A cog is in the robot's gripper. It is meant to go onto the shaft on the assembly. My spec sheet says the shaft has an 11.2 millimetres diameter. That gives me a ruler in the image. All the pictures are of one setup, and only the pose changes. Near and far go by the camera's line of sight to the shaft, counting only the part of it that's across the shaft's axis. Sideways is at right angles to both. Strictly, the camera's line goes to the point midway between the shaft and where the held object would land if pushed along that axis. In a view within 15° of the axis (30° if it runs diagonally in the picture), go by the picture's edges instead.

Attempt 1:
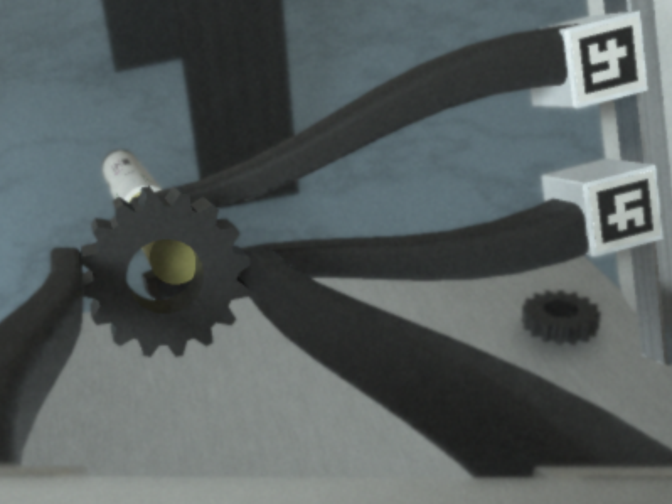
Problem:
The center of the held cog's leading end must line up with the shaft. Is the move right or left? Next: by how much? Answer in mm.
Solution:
Right, 3.7 mm
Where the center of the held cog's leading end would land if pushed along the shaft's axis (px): (156, 258)

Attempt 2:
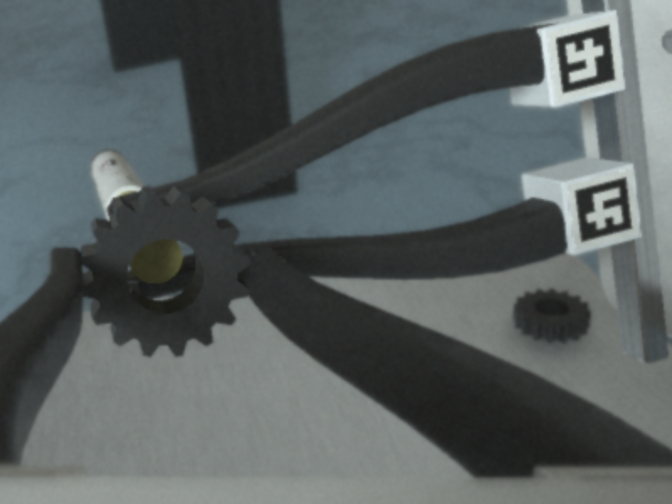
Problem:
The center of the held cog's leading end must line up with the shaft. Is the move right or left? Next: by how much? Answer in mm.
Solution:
0.0 mm
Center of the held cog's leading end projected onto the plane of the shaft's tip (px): (155, 257)

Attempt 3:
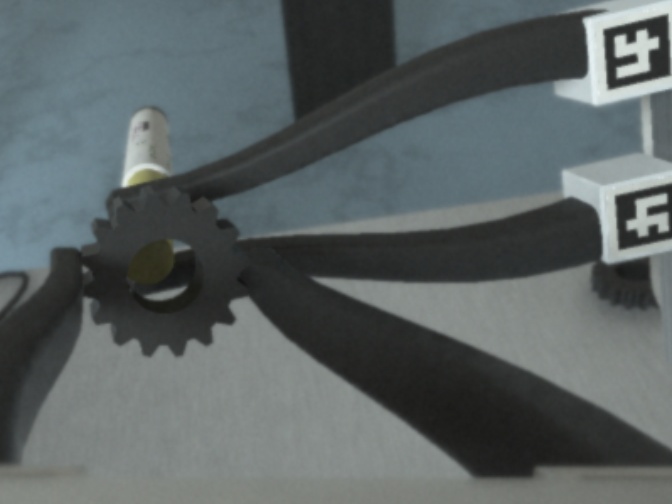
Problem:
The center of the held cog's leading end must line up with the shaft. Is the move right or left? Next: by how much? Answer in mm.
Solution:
Left, 2.6 mm
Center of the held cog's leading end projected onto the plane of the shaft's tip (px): (159, 260)

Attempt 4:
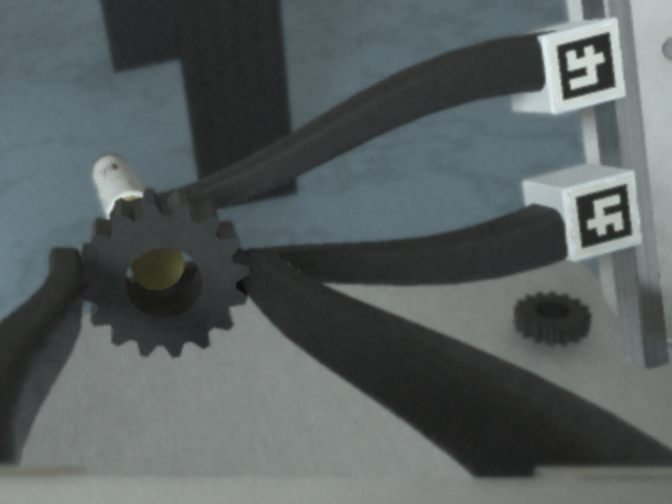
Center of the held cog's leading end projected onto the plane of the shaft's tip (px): (157, 256)

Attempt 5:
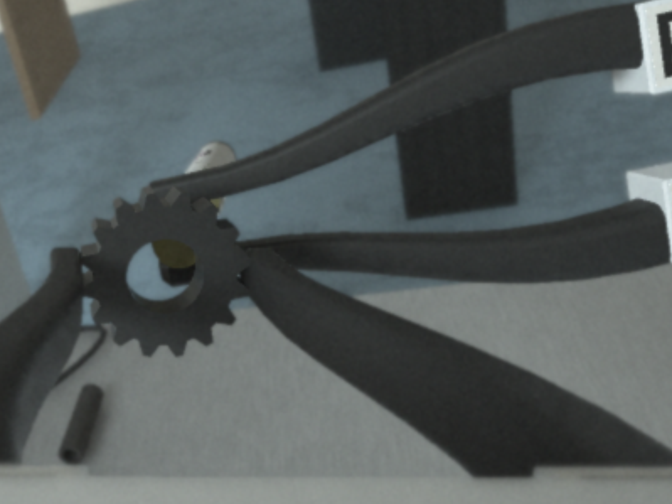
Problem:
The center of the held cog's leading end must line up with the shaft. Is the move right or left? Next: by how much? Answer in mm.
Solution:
Right, 3.1 mm
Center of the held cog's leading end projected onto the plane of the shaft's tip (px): (162, 258)
